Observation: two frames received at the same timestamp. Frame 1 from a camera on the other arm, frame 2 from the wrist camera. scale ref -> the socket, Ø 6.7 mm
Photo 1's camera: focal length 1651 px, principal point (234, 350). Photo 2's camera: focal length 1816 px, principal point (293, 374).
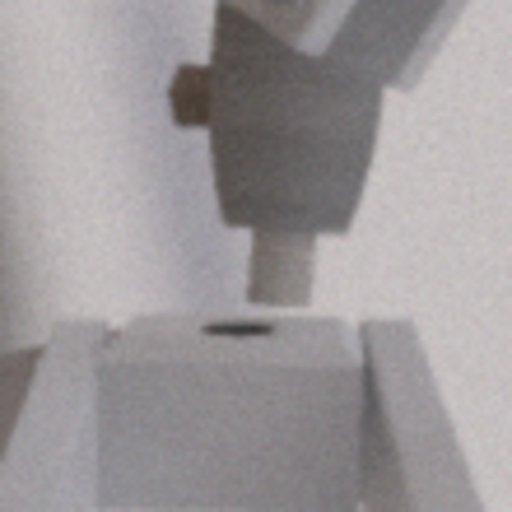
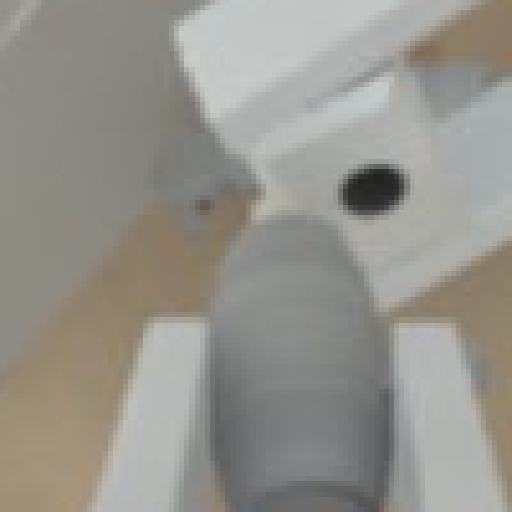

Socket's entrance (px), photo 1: (237, 329)
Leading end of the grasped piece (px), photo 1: (278, 304)
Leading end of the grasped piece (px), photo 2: (284, 210)
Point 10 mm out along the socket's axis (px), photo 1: (238, 223)
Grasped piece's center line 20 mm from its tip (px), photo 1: (295, 101)
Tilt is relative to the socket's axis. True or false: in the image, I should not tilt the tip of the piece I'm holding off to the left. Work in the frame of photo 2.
False
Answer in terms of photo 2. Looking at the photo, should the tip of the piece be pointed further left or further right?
It should be pointed further left.
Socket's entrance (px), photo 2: (373, 190)
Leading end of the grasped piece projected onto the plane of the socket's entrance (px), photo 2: (283, 203)
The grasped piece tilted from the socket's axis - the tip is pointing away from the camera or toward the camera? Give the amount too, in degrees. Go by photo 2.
Away, 3 degrees
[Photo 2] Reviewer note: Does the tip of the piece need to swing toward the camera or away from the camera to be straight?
The tip needs to swing 3° toward the camera.
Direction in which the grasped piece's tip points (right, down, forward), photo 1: [-0.08, 0.99, 0.10]
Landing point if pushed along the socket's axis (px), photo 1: (278, 315)
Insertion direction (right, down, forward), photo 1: [-0.01, 0.98, 0.18]
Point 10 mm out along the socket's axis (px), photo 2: (393, 257)
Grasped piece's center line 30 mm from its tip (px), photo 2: (301, 428)
